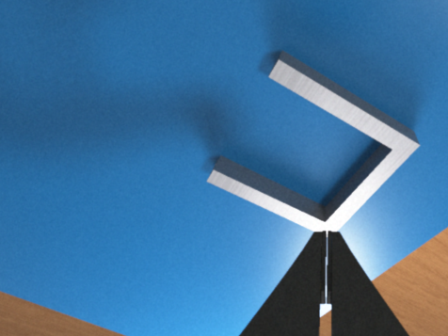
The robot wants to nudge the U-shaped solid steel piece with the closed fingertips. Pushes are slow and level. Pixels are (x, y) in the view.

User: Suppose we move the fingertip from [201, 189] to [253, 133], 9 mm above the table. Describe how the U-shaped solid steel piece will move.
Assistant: It slides, and turns clockwise by about 25° (seen from above).
